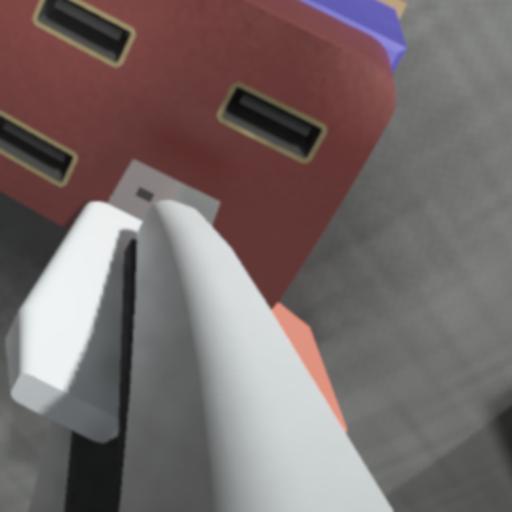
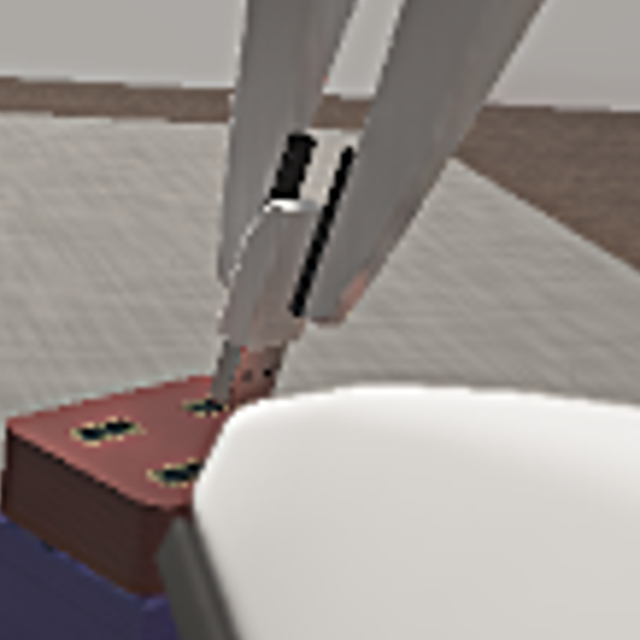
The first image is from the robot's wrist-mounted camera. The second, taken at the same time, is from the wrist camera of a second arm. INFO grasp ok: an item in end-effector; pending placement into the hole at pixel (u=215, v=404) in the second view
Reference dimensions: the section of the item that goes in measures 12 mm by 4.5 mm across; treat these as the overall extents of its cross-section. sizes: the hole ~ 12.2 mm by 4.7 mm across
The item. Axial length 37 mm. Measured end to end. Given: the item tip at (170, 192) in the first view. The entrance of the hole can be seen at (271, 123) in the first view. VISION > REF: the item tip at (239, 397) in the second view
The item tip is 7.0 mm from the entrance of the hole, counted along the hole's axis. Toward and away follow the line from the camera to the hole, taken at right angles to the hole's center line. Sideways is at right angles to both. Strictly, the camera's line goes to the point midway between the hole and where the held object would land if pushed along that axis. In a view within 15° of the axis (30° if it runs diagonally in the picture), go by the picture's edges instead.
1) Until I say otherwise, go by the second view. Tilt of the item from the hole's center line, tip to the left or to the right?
left
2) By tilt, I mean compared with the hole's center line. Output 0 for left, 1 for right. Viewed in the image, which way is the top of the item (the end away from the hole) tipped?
1
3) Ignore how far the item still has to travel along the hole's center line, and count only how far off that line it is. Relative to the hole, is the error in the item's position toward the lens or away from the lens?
Toward the lens
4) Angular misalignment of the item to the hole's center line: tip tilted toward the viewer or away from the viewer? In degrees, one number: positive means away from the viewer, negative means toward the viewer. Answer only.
4.2
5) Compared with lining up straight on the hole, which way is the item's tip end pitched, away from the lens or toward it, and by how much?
Away from the lens, 4.2°
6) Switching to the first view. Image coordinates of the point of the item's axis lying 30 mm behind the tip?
(89, 359)
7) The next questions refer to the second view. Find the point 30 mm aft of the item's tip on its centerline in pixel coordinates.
(288, 241)
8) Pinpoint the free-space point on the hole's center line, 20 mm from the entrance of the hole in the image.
(229, 301)
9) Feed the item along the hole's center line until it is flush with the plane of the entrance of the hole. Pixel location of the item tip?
(233, 434)
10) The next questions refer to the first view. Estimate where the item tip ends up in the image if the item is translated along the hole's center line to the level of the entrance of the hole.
(181, 171)
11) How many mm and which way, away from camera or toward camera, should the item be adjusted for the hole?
11.1 mm toward the camera.
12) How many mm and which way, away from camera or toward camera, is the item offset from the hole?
11.1 mm away from the camera.
